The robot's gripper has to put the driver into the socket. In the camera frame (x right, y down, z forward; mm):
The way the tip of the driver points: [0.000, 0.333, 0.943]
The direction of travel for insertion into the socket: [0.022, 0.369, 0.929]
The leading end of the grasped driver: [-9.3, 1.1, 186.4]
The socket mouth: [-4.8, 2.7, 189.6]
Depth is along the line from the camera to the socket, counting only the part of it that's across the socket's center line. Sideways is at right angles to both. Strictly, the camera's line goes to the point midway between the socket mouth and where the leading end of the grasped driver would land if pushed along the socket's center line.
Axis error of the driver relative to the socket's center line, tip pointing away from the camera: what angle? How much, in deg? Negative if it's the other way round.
+2
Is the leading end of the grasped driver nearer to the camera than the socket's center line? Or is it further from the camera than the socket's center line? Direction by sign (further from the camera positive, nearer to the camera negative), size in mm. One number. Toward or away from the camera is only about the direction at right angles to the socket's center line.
+1.0
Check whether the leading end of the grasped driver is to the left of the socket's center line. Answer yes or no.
Yes
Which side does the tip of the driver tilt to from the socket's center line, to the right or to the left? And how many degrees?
Left, 1 deg
